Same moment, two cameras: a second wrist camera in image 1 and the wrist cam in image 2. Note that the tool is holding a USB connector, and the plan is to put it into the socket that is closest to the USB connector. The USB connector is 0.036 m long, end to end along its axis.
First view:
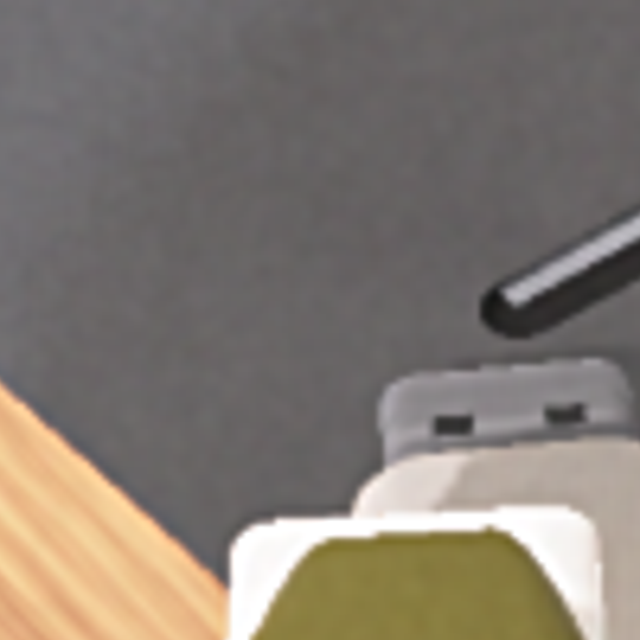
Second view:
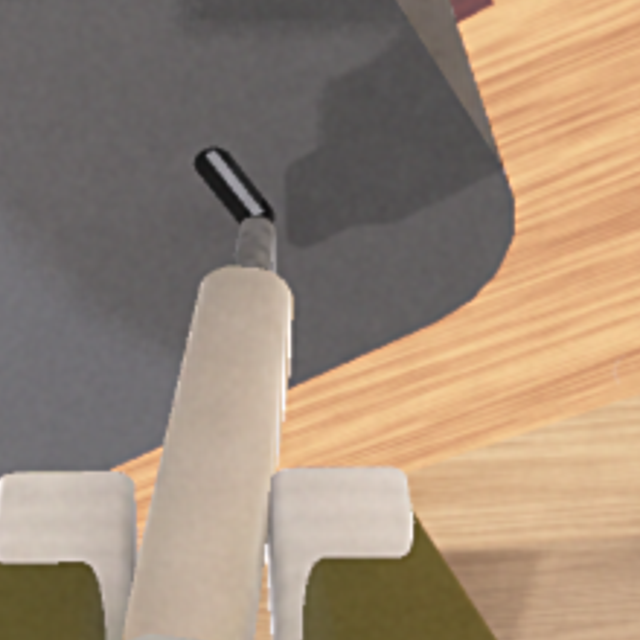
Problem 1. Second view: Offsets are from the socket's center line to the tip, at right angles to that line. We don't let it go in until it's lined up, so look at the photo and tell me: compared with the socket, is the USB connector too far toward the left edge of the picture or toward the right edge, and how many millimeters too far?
Toward the right edge, 1 mm
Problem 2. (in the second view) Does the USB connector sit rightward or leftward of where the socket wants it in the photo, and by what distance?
Rightward, 1 mm
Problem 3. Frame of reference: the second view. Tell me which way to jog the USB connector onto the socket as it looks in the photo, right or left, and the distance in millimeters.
Left, 1 millimeter
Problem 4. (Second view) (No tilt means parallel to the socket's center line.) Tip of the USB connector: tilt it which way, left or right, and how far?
9° to the left
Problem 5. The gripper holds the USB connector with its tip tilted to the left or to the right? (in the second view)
The tip is tilted to the right.
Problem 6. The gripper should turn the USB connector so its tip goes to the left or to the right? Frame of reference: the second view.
So the tip goes to the left.
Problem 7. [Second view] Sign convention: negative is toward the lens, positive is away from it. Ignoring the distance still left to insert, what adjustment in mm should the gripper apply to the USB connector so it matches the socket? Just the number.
-3
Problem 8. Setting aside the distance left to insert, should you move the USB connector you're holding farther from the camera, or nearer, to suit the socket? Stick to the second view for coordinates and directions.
Nearer
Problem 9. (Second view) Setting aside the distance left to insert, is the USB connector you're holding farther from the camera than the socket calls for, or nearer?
Farther
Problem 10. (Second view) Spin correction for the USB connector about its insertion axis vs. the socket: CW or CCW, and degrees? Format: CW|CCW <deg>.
CCW 32
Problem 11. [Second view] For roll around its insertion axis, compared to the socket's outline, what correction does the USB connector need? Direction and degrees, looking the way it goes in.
Counterclockwise 32°
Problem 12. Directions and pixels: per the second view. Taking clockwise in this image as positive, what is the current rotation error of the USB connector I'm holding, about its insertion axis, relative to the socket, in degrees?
+32°
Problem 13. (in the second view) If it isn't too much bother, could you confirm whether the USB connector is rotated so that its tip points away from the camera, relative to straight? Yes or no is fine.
Yes
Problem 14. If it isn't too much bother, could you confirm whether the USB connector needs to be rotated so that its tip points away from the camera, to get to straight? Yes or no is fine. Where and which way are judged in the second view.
No
